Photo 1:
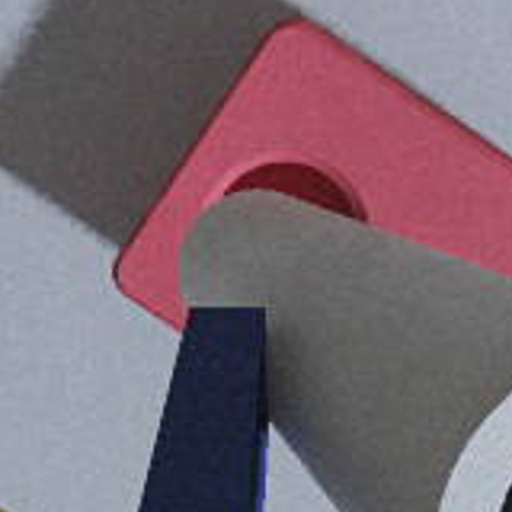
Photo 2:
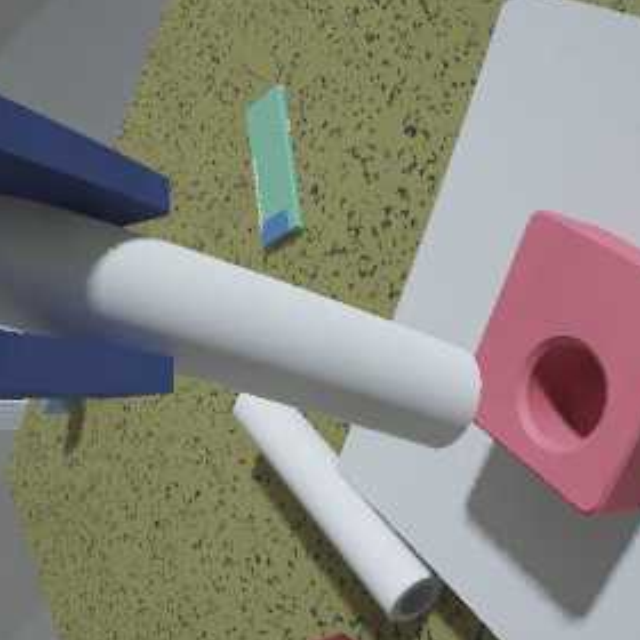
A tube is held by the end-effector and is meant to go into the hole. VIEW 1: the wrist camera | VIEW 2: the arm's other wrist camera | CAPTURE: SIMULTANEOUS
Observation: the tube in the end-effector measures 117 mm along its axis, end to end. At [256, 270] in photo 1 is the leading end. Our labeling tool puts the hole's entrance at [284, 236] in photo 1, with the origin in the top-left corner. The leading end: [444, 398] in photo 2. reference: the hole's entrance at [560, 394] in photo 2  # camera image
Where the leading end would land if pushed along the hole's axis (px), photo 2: [551, 404]
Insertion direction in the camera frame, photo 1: [0.02, -0.16, 0.99]
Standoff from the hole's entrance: 39.1 mm
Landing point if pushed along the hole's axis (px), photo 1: [270, 218]
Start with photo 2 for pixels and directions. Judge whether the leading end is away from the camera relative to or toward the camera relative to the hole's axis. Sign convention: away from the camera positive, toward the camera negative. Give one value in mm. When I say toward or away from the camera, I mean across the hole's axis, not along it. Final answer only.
+2.6
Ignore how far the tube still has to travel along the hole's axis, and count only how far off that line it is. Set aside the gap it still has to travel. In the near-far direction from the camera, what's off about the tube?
It's too far from the camera.
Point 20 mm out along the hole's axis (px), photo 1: [278, 261]
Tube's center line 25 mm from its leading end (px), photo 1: [291, 296]
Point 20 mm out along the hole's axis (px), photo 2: [510, 390]
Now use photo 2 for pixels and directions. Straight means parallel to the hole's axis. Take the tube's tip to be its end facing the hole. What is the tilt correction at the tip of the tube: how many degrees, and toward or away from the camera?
7° away from the camera
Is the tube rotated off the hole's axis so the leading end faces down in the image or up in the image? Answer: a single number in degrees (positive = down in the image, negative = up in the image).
+12
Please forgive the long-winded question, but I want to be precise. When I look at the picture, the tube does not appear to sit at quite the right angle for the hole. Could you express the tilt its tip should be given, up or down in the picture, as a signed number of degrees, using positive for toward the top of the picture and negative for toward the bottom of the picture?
+12°
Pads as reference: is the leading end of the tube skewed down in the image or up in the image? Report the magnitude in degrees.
Down, 13°
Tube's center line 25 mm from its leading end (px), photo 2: [352, 366]
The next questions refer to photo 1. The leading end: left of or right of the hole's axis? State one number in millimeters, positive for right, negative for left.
-2.2
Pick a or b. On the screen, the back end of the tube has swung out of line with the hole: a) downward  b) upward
b
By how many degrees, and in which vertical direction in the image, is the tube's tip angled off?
5° down
